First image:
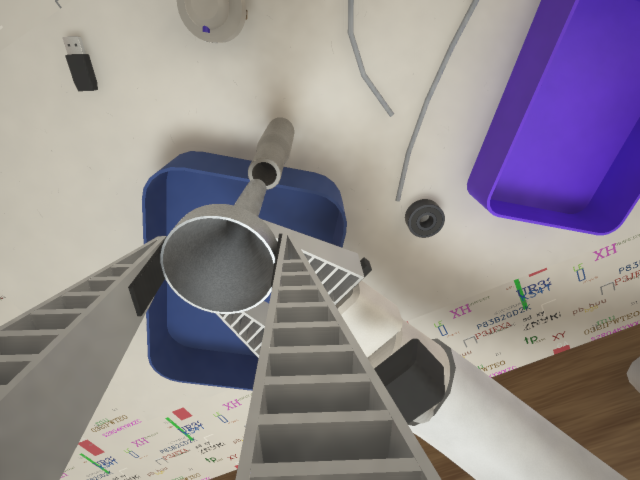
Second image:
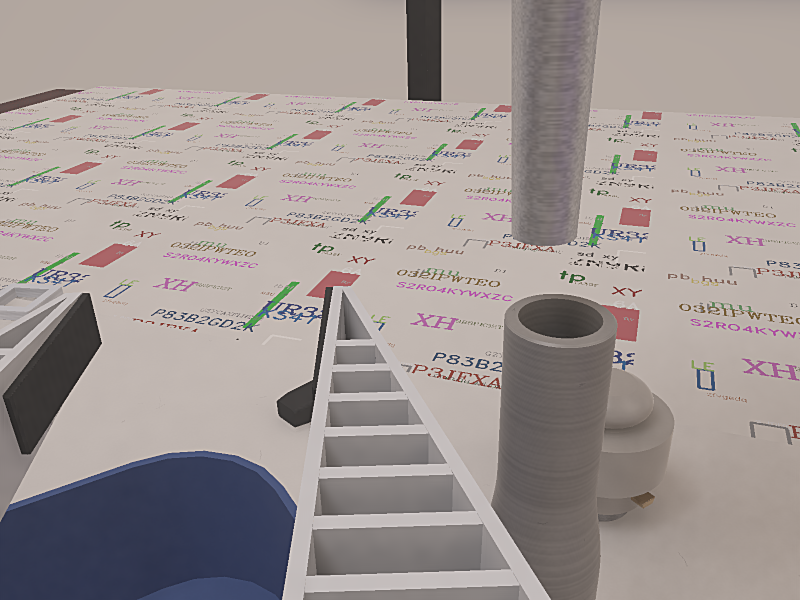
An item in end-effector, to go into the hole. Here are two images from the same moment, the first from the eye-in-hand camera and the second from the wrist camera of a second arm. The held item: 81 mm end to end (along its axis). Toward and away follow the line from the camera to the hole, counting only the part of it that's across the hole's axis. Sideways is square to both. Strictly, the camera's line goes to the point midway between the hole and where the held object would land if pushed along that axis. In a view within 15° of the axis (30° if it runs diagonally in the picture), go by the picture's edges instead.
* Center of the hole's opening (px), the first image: (264, 174)
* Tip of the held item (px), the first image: (256, 188)
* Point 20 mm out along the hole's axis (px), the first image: (259, 185)
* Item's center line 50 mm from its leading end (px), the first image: (237, 228)
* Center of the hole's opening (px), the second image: (560, 317)
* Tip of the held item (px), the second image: (543, 234)
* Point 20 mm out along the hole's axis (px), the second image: (569, 206)
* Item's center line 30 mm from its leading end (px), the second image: (553, 36)
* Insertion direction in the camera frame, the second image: [0.03, 0.89, 0.45]
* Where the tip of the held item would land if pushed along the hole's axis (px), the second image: (538, 318)
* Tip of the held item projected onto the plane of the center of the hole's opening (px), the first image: (260, 179)
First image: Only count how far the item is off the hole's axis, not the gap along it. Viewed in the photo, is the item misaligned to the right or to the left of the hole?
Left
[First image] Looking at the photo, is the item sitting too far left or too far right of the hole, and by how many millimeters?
Too far left, 1.0 mm
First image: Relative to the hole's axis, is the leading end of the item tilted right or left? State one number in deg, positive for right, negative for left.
1.2
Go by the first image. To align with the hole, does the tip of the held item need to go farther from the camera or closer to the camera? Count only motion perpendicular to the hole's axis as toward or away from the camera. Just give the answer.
Closer
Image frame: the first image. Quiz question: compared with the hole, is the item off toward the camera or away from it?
Away from it
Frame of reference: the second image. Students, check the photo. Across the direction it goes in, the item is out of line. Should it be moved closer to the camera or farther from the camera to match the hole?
Farther
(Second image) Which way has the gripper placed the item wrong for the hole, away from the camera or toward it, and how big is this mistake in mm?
Toward the camera, 0.9 mm.
